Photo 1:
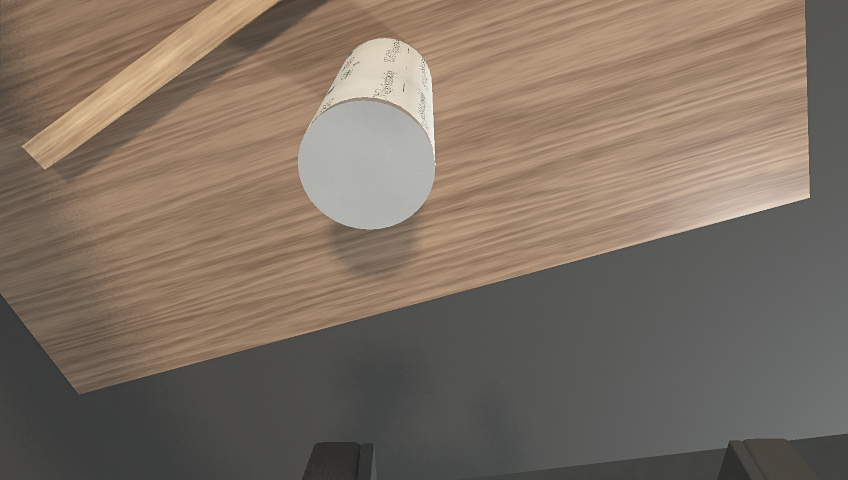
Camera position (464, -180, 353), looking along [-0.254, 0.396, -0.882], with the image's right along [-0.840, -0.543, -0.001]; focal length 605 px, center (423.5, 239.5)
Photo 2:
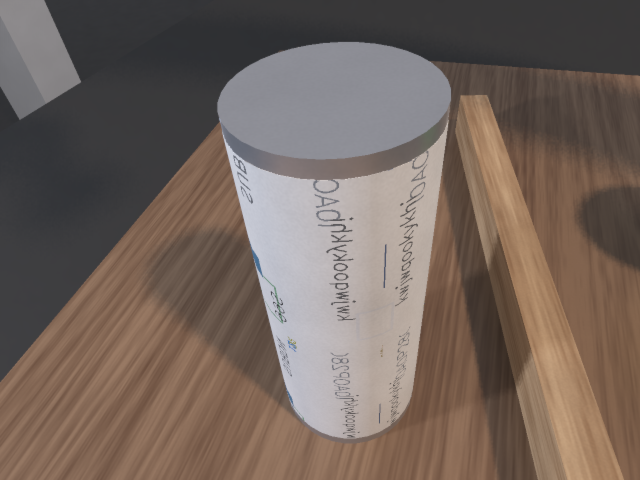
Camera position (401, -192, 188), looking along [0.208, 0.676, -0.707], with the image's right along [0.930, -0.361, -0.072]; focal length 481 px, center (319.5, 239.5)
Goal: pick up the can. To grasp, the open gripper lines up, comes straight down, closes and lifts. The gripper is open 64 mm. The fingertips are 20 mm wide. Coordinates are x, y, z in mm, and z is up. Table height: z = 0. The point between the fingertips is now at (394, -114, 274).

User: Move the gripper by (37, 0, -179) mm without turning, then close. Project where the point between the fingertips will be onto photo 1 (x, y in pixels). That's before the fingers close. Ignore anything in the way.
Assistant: (406, 108)

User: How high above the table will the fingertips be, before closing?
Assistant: 94 mm

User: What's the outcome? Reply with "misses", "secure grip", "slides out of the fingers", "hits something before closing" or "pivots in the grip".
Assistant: hits something before closing

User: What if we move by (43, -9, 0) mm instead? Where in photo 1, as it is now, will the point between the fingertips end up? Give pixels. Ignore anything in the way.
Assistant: (373, 347)

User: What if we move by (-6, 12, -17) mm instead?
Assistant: (520, 456)

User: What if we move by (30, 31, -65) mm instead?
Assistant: (359, 319)

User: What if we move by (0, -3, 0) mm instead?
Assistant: (555, 469)

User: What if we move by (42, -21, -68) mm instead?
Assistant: (420, 150)

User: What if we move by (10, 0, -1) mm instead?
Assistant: (502, 451)
